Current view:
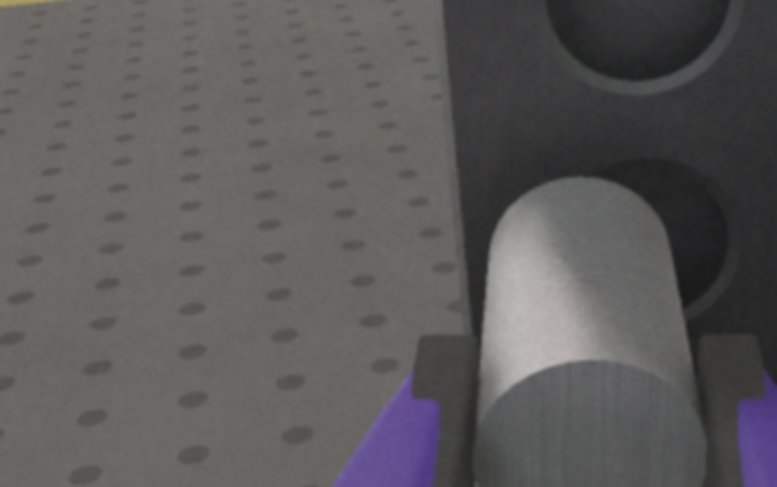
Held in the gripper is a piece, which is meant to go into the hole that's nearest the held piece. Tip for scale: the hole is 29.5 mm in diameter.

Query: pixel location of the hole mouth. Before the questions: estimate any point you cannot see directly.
(644, 247)
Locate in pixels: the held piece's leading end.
(579, 259)
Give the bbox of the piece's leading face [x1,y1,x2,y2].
[490, 178, 669, 336]
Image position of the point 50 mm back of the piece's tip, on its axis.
(589, 441)
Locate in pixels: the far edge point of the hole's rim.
(653, 320)
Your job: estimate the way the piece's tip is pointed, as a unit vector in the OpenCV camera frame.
[-0.03, -0.42, 0.90]
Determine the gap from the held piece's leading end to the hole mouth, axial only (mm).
11.8 mm
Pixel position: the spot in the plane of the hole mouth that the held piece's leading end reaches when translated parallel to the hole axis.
(577, 227)
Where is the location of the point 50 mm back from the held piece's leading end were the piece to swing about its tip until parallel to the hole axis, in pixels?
(595, 442)
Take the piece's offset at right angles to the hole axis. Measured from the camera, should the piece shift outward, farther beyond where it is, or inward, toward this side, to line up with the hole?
Outward
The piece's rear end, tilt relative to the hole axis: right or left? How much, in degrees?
left, 1°
